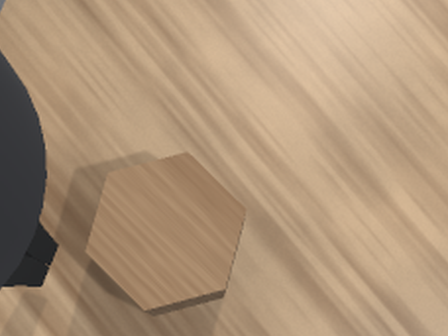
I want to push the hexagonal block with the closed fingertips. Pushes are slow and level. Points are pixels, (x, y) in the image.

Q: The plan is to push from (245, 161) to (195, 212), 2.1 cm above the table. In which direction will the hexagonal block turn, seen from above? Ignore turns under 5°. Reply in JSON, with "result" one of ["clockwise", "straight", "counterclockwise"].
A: {"result": "straight"}
